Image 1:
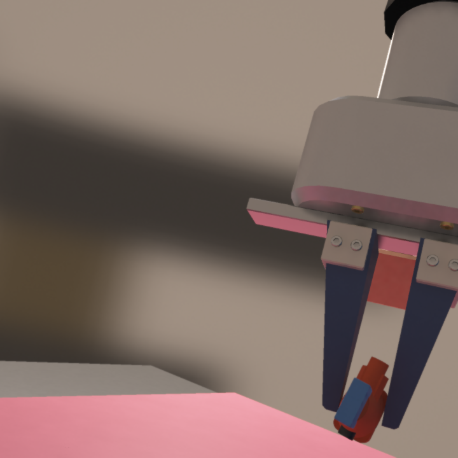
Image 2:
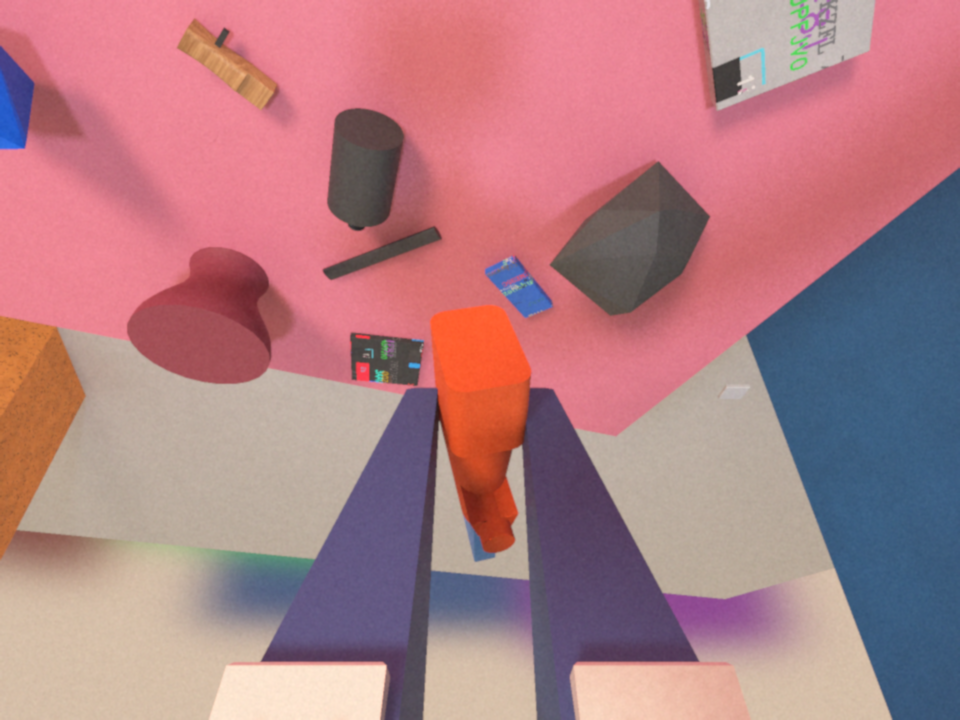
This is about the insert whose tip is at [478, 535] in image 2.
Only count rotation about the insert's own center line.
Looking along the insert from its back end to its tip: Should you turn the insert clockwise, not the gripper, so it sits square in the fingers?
Yes
